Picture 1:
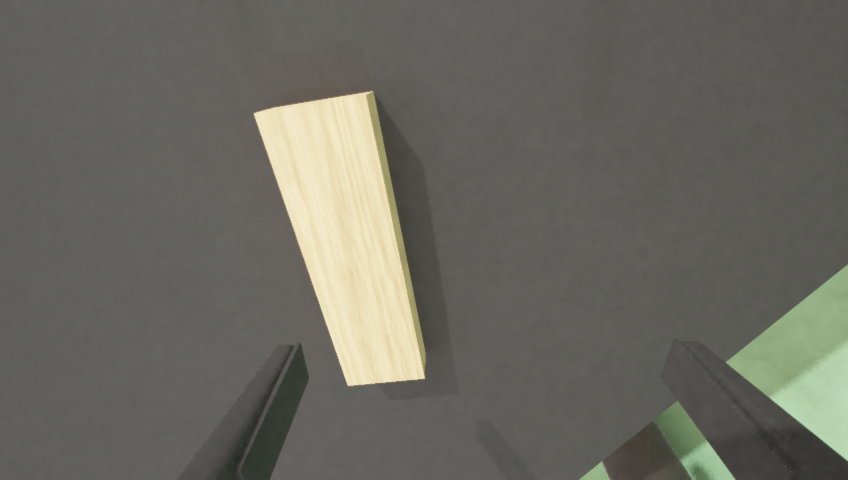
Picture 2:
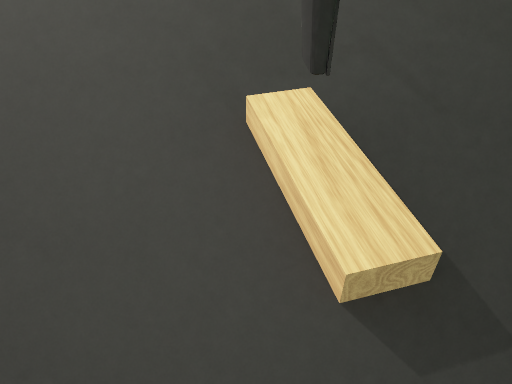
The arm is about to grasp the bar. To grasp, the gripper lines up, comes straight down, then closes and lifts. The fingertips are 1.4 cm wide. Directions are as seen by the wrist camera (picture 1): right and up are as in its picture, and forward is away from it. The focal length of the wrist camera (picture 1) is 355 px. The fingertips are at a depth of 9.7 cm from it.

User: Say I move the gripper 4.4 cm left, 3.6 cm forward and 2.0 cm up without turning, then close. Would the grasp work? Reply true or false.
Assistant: false

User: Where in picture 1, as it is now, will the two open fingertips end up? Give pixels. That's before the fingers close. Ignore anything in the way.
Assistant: (220, 275) and (480, 271)

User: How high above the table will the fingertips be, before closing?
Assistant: 1.9 cm

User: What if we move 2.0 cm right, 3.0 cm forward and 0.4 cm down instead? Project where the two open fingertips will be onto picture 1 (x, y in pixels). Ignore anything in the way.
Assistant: (387, 341) and (662, 339)

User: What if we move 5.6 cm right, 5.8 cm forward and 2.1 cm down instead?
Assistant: (475, 362) and (703, 360)
